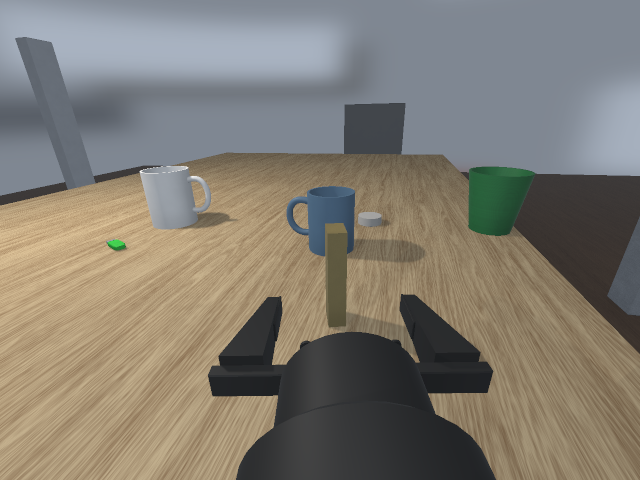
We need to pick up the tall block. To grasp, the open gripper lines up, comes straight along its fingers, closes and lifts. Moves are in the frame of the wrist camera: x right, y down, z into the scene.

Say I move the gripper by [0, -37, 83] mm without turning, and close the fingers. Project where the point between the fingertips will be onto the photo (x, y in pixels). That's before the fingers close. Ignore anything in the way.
[333, 239]

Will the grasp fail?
No

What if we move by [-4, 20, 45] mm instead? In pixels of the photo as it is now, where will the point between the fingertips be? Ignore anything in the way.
[330, 318]

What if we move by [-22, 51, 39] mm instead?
[306, 362]

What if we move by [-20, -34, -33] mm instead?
[303, 246]

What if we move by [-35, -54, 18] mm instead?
[285, 212]
